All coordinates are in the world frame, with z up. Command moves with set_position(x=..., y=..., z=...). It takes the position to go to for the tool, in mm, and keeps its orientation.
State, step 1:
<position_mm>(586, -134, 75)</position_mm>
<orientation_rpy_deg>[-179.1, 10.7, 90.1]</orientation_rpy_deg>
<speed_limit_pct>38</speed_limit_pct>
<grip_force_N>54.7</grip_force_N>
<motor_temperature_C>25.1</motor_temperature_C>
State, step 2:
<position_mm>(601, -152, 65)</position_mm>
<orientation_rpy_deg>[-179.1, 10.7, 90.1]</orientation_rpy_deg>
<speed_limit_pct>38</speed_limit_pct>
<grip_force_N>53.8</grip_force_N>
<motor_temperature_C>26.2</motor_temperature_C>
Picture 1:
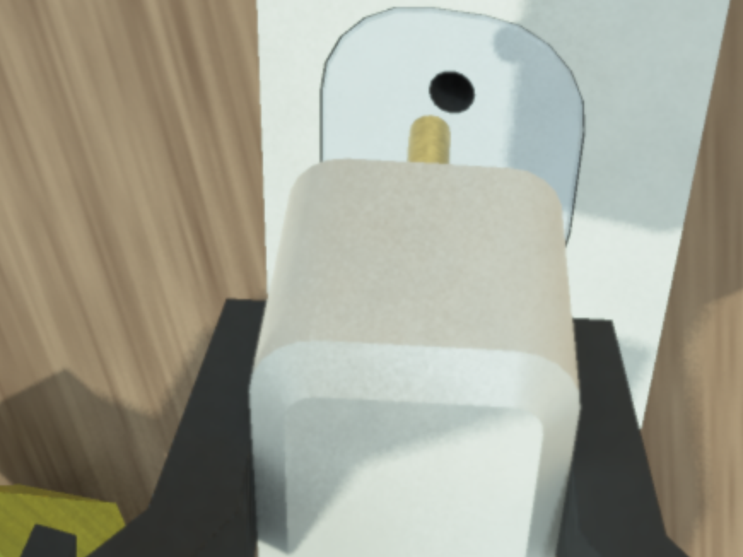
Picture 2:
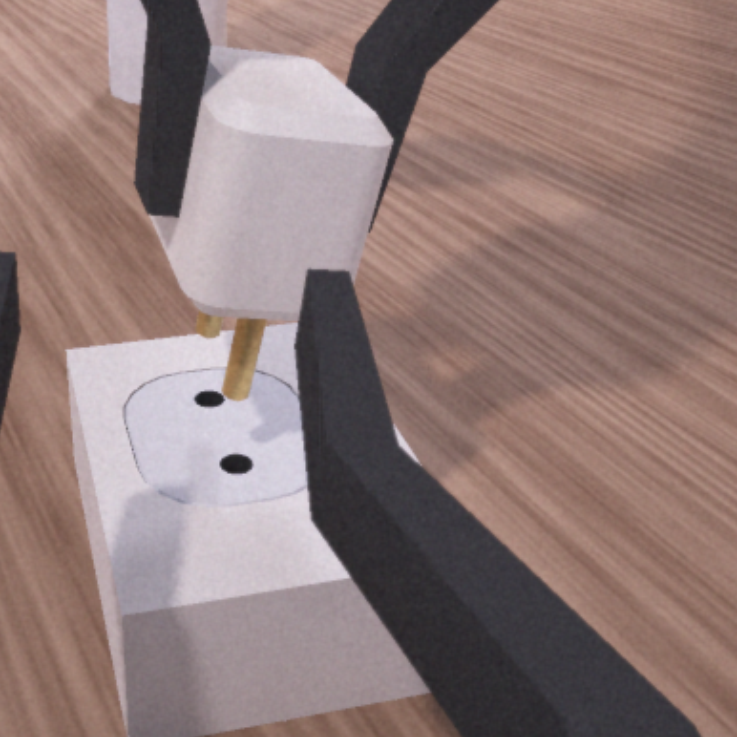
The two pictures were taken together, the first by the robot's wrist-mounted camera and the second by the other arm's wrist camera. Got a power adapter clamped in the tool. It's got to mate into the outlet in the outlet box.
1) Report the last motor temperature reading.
26.2 C
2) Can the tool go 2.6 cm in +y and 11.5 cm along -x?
set_position(x=486, y=-126, z=65)
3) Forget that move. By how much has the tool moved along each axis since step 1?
(15, -18, -10)
